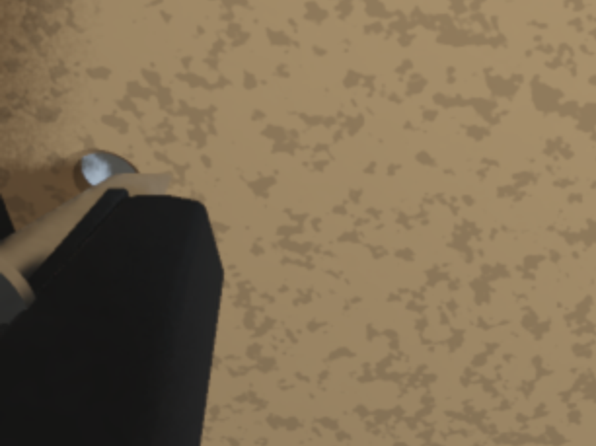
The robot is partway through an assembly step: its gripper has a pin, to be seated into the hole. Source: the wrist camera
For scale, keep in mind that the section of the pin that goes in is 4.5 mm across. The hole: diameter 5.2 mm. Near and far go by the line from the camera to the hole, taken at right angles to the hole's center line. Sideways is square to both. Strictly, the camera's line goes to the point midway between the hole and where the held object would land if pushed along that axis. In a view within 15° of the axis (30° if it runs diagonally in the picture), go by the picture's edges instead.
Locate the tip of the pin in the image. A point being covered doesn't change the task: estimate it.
(166, 177)
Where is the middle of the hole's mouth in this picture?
(101, 184)
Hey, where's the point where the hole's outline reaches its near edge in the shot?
(117, 164)
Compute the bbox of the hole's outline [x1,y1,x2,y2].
[68, 158, 134, 210]
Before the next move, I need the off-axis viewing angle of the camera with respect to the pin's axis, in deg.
28°
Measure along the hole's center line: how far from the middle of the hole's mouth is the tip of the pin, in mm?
8.7 mm
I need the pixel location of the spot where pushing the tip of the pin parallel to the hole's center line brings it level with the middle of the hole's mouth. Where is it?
(204, 123)
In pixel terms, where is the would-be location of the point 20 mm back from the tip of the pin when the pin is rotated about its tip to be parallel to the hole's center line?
(48, 344)
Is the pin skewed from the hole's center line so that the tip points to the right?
Yes
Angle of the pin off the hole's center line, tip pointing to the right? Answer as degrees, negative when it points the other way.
10
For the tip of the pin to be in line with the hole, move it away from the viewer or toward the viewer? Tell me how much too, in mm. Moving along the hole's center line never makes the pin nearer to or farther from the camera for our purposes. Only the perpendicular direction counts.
Away, 10.4 mm
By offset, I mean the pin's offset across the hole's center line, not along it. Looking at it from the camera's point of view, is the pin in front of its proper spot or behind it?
front
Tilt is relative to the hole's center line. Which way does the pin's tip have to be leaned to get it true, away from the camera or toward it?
Toward
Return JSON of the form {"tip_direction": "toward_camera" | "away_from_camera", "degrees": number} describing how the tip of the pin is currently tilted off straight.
{"tip_direction": "away_from_camera", "degrees": 11}
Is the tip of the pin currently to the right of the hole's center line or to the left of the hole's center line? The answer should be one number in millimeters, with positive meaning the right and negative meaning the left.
3.6
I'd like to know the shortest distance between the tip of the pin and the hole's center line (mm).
11.0 mm
